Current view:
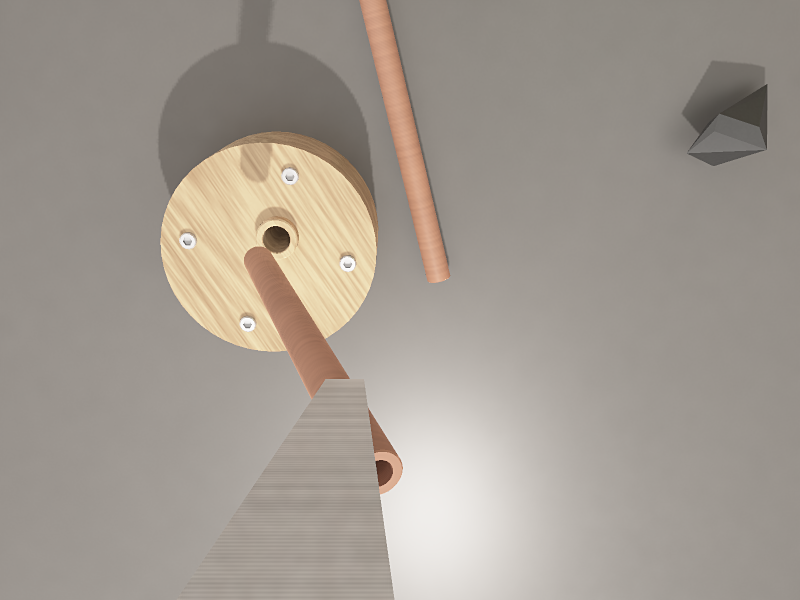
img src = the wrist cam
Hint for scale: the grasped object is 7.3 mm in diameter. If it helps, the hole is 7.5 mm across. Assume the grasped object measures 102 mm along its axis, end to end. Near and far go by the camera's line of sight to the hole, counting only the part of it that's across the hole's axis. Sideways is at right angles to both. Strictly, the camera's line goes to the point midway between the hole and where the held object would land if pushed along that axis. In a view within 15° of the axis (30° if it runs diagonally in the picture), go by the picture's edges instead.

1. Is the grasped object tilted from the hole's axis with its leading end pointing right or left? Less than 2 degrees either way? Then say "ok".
Left
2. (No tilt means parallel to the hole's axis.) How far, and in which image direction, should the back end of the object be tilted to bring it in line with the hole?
17° to the left
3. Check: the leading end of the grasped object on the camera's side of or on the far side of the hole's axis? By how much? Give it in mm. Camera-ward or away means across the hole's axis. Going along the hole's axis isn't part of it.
1.9 mm to the far side
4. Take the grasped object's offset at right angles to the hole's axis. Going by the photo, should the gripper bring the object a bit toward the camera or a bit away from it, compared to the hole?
A bit toward the camera, 1.9 mm.
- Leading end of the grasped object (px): [258, 260]
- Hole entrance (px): [276, 239]
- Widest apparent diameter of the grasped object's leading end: 29 px
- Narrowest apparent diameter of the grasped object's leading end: 27 px
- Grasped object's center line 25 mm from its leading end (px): [276, 292]
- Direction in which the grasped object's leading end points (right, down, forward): [-0.32, -0.34, 0.89]
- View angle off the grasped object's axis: 19 degrees
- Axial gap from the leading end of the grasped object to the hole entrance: 17.7 mm
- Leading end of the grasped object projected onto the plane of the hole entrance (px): [268, 243]
